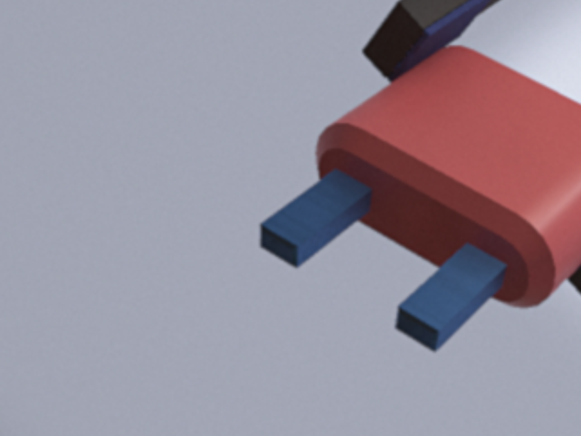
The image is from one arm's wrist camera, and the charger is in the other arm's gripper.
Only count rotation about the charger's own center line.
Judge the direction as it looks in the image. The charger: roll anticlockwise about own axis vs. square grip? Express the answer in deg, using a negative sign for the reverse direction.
26
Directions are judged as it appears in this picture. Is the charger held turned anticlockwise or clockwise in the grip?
Anticlockwise
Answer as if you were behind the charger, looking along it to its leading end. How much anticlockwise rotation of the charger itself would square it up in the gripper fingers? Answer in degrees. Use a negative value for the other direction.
26
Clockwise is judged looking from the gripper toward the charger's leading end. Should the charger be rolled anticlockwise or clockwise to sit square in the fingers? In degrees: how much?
26° anticlockwise
